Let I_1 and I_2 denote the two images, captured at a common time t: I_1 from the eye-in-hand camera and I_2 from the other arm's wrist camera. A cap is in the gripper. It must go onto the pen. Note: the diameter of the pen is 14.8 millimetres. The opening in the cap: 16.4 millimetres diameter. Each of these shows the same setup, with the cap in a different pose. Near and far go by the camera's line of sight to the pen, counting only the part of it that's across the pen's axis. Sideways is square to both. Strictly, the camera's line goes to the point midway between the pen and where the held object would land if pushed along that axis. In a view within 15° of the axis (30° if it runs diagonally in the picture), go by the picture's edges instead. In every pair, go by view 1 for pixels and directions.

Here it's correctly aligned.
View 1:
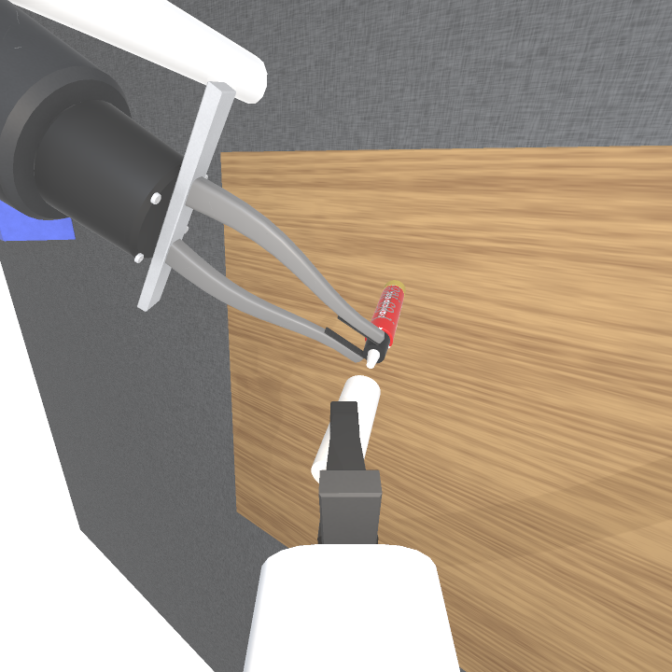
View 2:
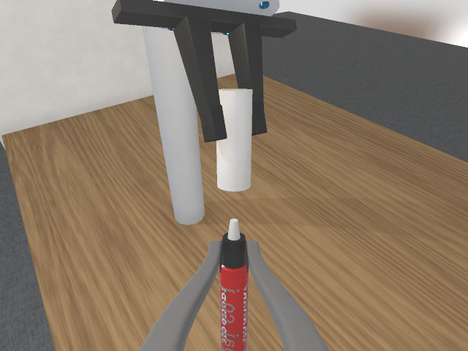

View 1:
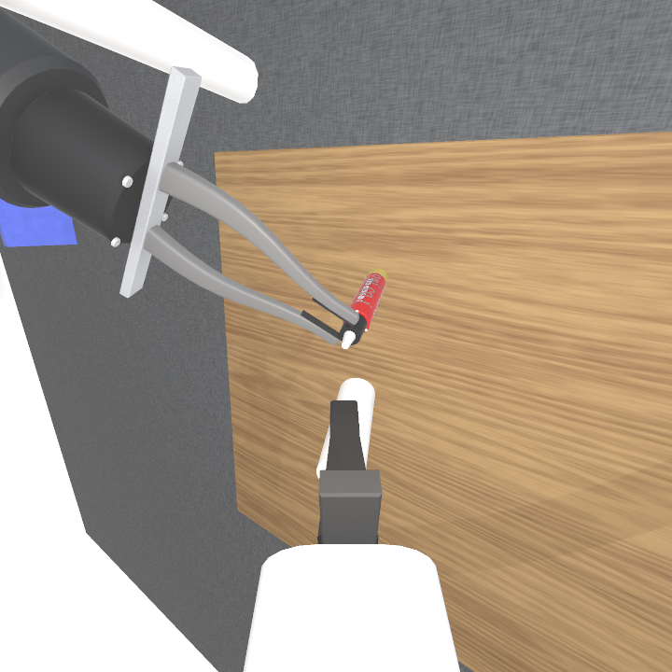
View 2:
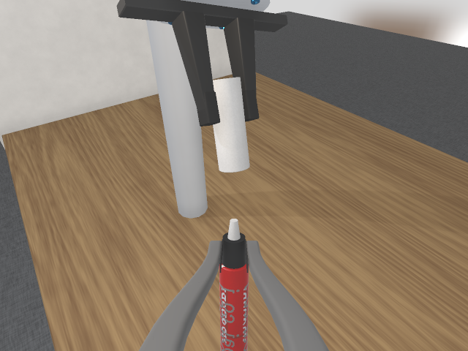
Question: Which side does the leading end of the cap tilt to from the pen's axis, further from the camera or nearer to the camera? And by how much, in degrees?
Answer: 6° further

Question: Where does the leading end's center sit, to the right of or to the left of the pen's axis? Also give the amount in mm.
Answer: 15.7 mm right
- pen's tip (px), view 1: [345, 345]

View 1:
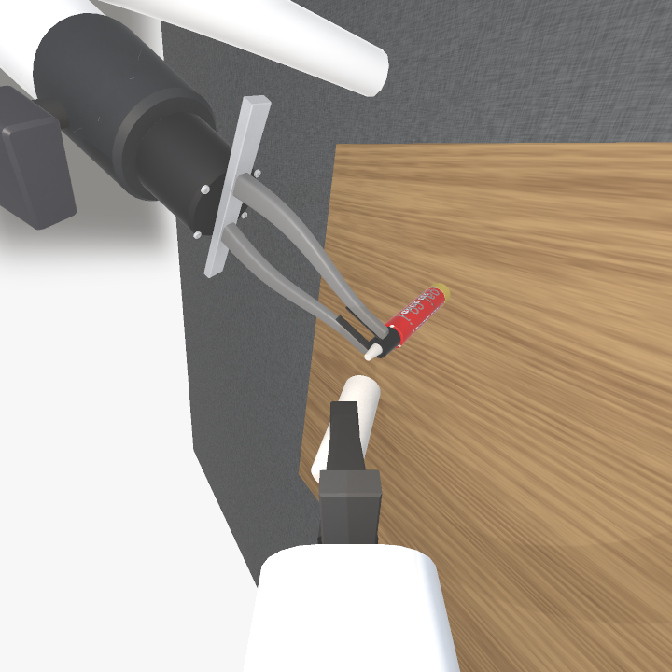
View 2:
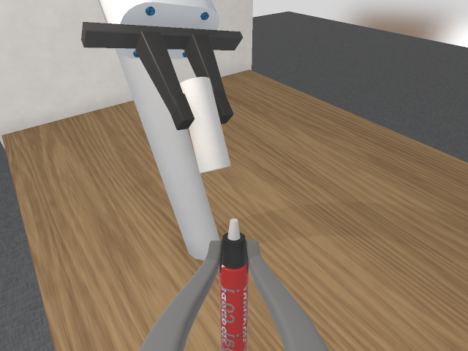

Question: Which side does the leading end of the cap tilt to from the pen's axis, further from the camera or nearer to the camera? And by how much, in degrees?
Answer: 13° further

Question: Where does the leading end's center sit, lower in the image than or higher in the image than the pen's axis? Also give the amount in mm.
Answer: 10.9 mm lower
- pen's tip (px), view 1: [367, 357]

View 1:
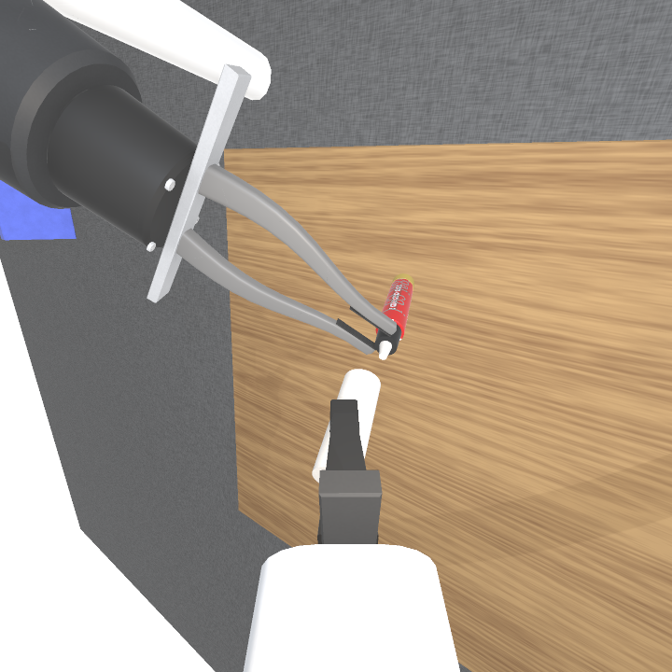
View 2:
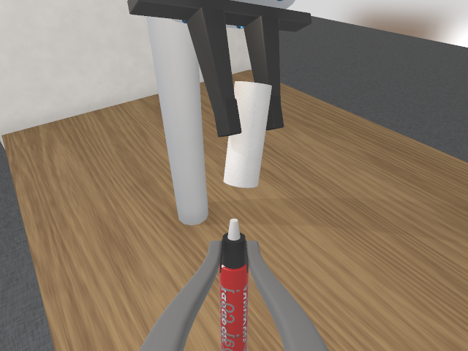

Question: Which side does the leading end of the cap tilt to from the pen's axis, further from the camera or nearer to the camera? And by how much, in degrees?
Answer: 8° nearer

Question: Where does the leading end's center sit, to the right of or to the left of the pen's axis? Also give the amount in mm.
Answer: 6.4 mm left
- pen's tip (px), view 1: [382, 356]
